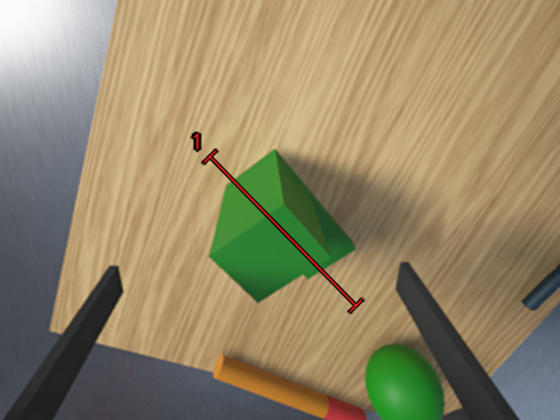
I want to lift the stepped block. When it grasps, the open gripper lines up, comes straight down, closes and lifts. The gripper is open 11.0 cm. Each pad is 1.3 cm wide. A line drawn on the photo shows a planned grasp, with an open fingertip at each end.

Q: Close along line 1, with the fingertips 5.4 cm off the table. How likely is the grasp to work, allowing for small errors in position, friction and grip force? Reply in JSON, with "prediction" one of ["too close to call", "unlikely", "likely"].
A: {"prediction": "likely"}
